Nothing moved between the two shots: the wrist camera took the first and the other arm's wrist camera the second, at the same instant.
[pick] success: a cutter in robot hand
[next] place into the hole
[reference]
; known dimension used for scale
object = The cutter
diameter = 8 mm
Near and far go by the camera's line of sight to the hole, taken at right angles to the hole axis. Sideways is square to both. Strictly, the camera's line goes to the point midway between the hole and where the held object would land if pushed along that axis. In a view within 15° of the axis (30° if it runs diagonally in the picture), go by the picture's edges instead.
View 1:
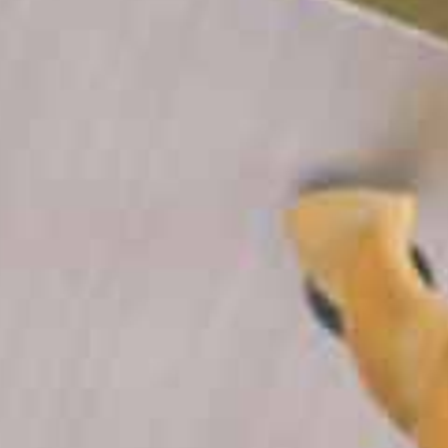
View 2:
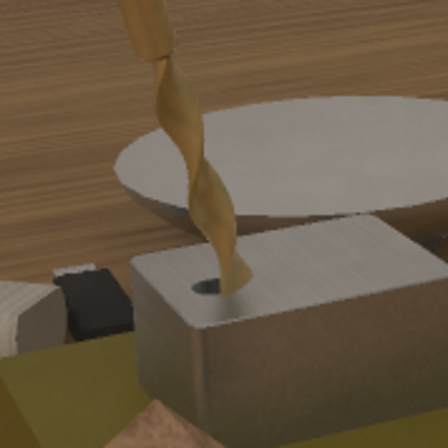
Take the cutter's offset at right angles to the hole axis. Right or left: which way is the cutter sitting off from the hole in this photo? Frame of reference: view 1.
left
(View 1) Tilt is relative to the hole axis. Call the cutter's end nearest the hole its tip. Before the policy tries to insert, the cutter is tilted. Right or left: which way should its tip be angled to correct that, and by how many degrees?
Right, 17 degrees
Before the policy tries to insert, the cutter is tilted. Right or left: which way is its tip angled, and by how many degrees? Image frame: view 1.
Left, 17 degrees
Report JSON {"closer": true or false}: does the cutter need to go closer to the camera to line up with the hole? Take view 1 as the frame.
{"closer": false}
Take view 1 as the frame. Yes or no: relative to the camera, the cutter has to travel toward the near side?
No
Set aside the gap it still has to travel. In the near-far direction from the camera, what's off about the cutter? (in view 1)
It's too near the camera.
